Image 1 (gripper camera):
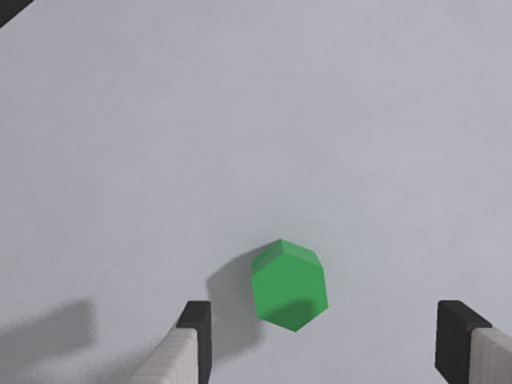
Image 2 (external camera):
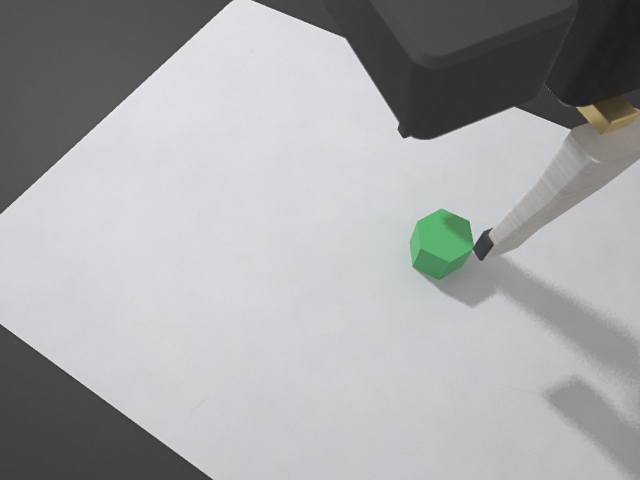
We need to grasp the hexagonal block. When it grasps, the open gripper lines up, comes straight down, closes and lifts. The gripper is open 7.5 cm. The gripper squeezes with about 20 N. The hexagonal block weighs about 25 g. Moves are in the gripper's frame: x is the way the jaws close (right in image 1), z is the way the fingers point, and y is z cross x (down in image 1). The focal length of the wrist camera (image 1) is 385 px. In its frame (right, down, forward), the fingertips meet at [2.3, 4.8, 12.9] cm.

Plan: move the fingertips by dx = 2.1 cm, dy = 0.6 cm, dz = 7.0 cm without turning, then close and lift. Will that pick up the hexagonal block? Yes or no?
No
